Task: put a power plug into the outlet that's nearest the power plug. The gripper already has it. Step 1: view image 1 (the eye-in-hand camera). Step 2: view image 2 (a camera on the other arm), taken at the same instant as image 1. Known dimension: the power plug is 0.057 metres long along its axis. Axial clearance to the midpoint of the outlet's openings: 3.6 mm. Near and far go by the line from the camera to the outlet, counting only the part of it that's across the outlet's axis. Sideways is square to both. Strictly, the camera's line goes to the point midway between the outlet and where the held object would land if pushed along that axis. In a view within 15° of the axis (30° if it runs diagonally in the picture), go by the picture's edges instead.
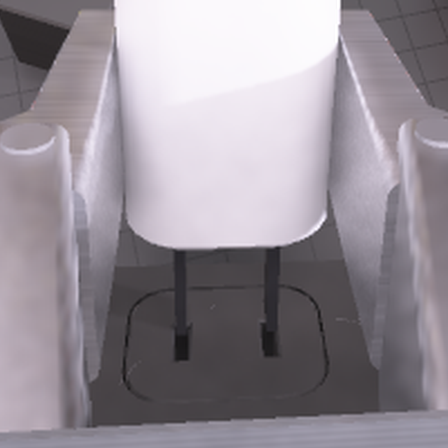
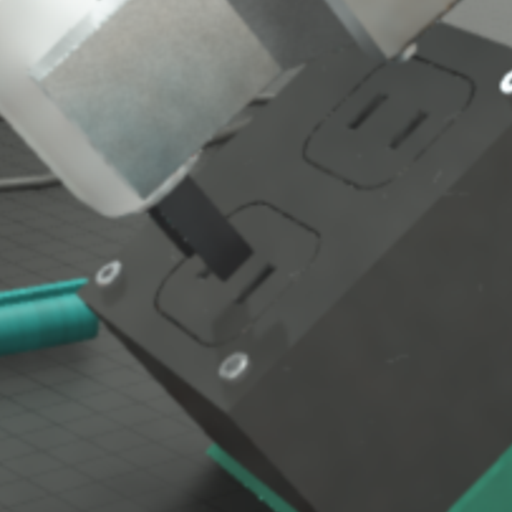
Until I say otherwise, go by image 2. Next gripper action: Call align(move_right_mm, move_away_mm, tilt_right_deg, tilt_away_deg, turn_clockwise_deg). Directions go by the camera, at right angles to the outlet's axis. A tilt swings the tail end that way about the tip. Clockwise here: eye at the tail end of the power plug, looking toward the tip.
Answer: align(0.1, 0.0, 0, 0, 0)
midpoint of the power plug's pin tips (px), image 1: (226, 319)
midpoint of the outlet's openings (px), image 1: (225, 339)
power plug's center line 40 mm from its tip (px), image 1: (227, 71)
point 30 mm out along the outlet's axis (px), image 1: (227, 164)
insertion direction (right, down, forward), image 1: [-0.04, 0.89, 0.44]
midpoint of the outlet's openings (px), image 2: (235, 272)
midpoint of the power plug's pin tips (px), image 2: (220, 255)
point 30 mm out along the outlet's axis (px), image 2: (109, 127)
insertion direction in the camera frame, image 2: [0.55, 0.62, 0.55]
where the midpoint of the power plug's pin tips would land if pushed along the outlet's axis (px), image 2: (235, 272)
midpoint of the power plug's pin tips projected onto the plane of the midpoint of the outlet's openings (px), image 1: (226, 338)

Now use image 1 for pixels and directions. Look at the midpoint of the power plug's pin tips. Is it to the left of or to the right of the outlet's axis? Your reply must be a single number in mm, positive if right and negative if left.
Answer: 0
